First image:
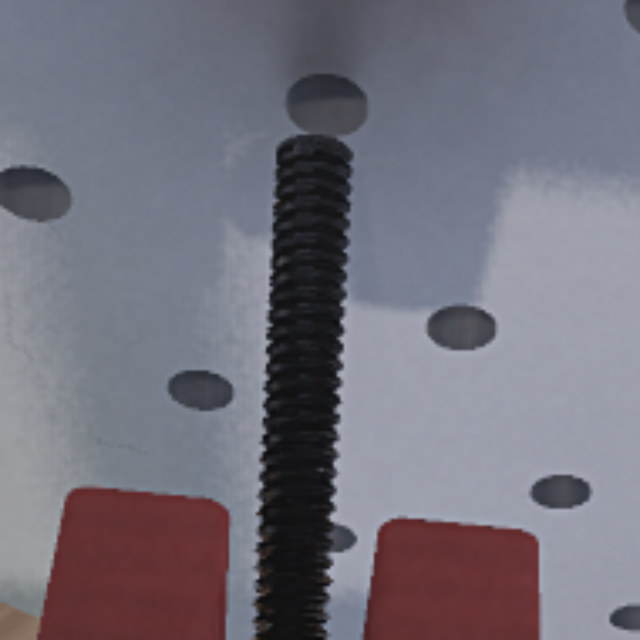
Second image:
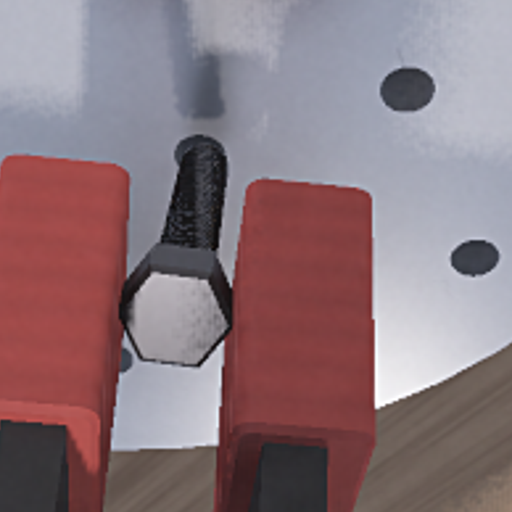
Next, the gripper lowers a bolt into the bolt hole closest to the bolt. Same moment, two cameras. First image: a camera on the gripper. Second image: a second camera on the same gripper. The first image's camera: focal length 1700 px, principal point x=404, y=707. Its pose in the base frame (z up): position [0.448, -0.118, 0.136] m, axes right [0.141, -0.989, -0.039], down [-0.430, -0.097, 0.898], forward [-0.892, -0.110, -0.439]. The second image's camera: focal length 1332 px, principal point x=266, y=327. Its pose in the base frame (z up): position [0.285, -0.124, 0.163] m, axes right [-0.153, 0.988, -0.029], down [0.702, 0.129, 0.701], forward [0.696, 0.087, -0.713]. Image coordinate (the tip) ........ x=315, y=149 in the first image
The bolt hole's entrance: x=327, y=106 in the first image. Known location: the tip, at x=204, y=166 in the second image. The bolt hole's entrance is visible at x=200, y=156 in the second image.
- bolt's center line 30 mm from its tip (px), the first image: x=290, y=625
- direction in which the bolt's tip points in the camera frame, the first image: [0.04, -1.00, 0.09]
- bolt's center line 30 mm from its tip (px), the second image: x=182, y=277
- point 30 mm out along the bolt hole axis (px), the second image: x=177, y=370
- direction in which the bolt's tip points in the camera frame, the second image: [0.01, -0.40, 0.92]
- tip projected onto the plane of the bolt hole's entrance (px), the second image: x=206, y=149
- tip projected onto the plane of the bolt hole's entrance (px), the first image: x=317, y=116

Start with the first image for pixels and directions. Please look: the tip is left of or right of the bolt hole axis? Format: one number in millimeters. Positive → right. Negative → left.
-0.5

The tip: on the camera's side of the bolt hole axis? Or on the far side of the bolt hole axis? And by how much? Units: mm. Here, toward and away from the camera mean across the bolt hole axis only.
far side, 0.9 mm

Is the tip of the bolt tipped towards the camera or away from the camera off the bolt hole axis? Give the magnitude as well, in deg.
towards, 21°

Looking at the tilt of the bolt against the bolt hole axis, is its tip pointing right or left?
left

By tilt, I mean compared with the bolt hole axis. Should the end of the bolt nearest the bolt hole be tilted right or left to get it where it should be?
right
